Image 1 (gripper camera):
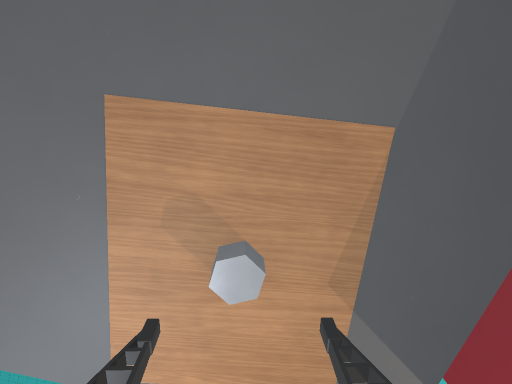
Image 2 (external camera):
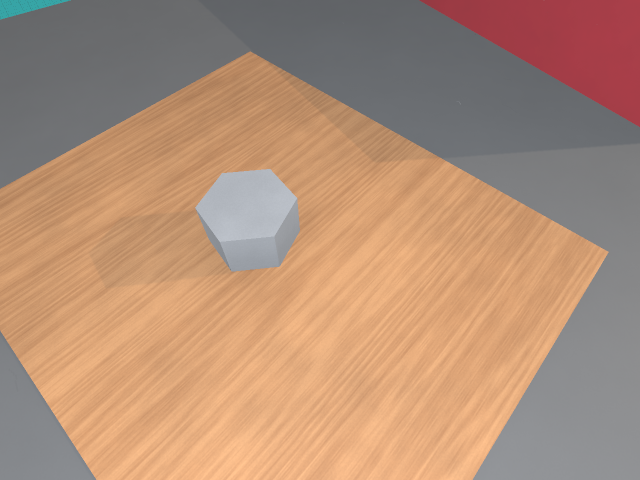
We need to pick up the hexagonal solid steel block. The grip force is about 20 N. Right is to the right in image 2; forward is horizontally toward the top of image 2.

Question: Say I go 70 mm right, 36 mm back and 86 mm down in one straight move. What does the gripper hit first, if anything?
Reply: Nothing
